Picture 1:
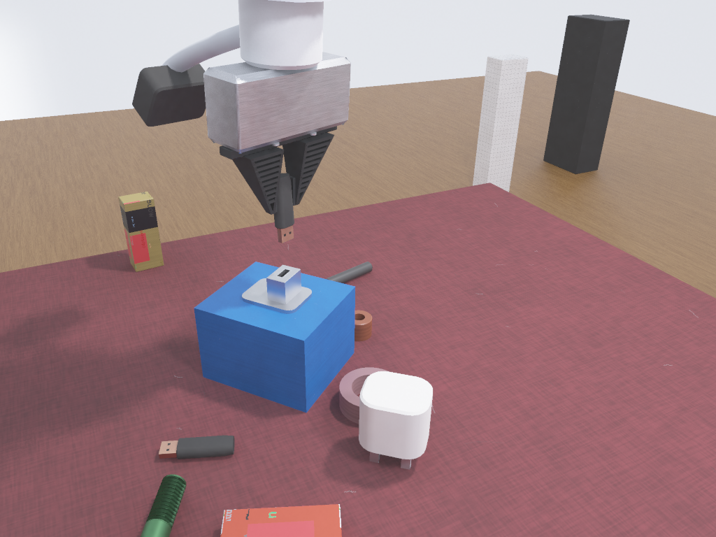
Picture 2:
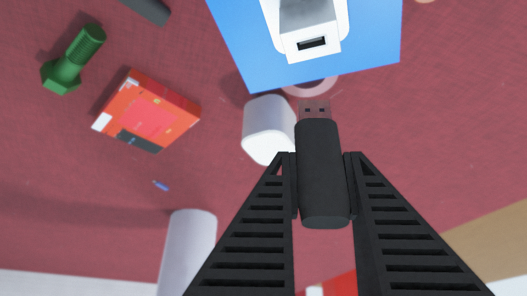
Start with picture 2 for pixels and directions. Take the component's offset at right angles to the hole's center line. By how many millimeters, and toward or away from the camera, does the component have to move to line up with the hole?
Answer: 5 mm toward the camera.

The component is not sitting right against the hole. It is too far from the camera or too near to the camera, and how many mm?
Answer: Too far from the camera, by 5 mm.

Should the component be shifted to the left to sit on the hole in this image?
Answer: No

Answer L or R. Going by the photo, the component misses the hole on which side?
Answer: L

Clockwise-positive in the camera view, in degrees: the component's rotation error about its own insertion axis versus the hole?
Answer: 16°

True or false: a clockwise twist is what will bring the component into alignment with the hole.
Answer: False

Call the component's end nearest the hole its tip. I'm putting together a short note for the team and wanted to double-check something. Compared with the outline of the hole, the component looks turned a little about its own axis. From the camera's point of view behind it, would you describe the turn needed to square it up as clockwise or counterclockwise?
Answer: Counterclockwise

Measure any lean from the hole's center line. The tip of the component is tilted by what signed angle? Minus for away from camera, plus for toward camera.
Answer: -3°

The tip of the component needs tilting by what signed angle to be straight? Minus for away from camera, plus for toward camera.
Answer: +3°

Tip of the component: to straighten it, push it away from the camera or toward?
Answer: Toward
